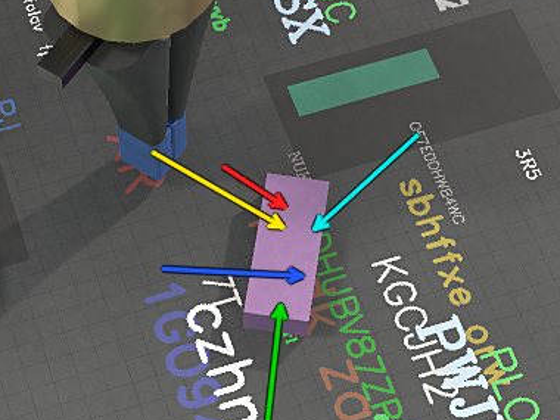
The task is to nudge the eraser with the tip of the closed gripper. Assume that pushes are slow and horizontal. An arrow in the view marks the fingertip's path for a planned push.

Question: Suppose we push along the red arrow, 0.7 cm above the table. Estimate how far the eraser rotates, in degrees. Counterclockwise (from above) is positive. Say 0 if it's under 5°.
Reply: -26
